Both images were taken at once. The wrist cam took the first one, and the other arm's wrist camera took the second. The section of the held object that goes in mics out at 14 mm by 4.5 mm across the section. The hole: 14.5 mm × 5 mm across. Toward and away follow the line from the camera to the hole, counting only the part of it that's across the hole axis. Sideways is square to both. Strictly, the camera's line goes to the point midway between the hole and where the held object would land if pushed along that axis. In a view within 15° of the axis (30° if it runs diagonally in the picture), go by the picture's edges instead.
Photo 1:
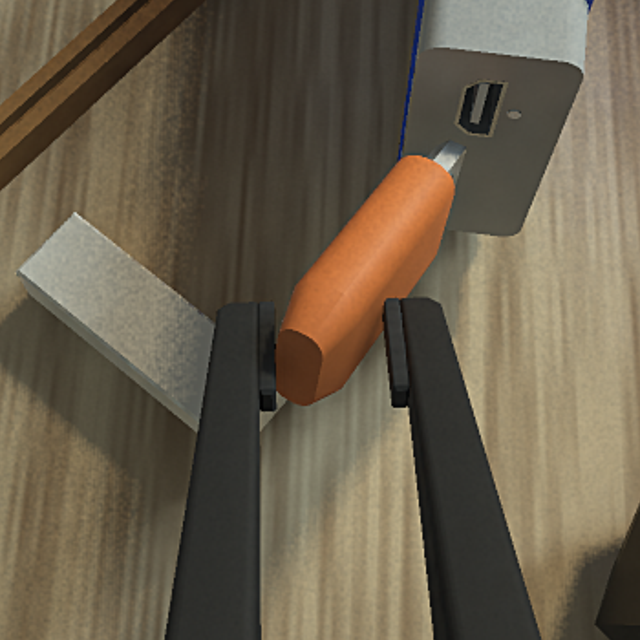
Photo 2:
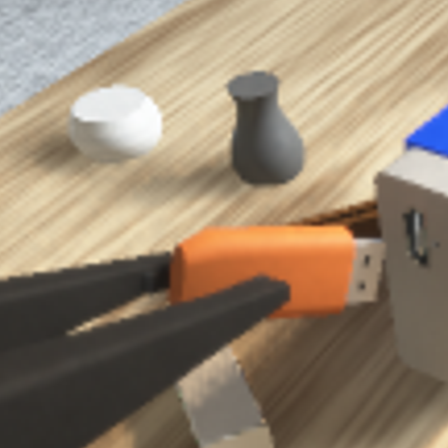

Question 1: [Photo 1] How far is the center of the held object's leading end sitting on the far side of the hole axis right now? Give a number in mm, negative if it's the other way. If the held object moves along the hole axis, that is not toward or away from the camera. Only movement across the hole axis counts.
3.2

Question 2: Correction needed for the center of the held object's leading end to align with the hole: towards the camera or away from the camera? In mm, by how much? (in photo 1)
3.2 mm towards
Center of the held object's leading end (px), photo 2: (375, 268)

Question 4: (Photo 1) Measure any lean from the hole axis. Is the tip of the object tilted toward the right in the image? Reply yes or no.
yes

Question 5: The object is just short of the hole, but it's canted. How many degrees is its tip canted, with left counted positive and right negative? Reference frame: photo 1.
-19°
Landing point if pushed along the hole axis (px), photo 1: (450, 117)
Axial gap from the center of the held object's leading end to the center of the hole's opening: 10.3 mm
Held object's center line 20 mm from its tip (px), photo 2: (294, 272)
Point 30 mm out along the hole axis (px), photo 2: (330, 312)
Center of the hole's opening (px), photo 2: (416, 236)
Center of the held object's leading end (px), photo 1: (443, 176)

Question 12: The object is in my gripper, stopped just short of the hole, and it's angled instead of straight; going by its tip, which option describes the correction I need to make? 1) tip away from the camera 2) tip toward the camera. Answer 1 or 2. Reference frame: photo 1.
2
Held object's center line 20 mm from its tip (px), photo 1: (384, 252)
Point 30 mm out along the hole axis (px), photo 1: (459, 292)
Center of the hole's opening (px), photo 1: (478, 108)
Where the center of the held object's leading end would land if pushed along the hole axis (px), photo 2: (403, 243)
